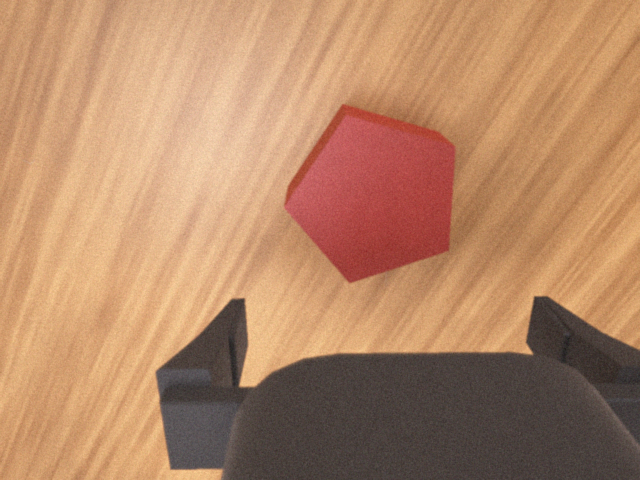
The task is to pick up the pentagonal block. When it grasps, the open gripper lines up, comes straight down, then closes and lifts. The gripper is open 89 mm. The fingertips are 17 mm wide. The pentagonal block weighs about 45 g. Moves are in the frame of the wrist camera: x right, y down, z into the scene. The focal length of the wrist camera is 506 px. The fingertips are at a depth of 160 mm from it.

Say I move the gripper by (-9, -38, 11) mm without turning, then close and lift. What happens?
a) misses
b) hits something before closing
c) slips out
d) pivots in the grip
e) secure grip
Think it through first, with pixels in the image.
Open fingertips: (226, 202) and (489, 200)
Their height above the table: 13 mm
Way in: clear.
The fingers overlap it by 10 mm from their tips.
Width at the pads: 53 mm
Once gripped, the pads press on it head-on.
Weight: about 45 g
Center of mass: (372, 192), 3 mm horizontally from the middle of where it's gripped
The pads can hold that.
Answer: e
